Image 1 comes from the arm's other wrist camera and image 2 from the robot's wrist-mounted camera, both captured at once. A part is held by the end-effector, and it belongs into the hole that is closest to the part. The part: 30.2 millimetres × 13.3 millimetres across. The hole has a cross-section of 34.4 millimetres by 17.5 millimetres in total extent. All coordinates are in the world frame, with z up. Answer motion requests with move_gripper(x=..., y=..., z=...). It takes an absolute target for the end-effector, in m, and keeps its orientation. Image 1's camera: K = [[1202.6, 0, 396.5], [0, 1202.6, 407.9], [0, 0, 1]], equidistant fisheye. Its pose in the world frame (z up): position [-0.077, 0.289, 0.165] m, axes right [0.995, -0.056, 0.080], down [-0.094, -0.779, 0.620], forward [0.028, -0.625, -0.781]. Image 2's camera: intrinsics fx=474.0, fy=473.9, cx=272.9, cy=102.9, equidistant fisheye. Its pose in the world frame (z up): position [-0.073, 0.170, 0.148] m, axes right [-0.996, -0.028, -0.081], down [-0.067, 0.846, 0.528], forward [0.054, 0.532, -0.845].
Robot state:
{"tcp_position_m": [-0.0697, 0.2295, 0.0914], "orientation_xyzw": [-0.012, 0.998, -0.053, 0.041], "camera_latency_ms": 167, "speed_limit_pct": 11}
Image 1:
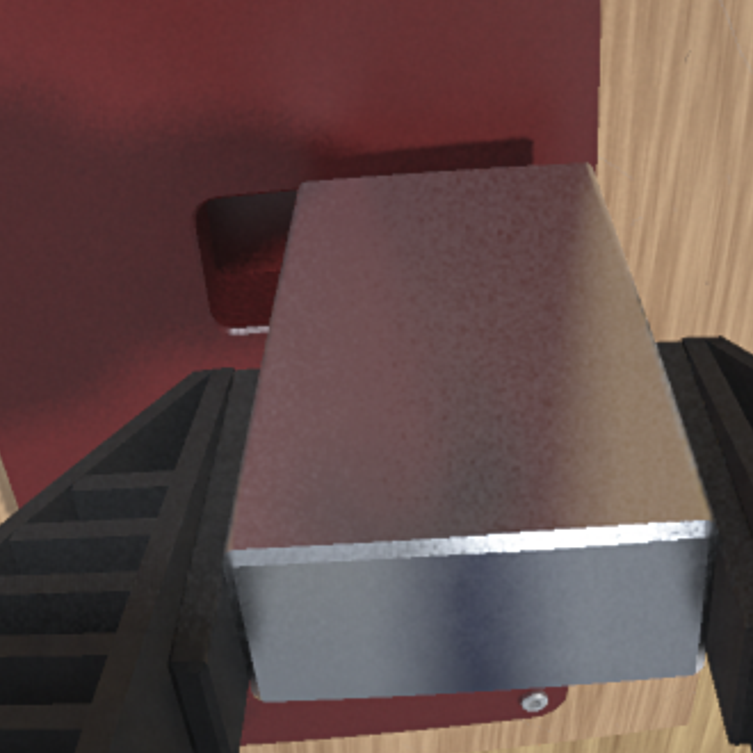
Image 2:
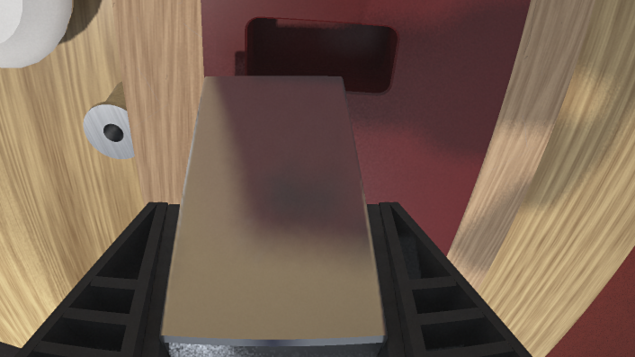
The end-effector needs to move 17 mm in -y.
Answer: move_gripper(x=-0.0697, y=0.2125, z=0.0914)
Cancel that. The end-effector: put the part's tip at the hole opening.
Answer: move_gripper(x=-0.0799, y=0.2224, z=0.0835)
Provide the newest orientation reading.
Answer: [-0.012, 0.998, -0.053, 0.041]
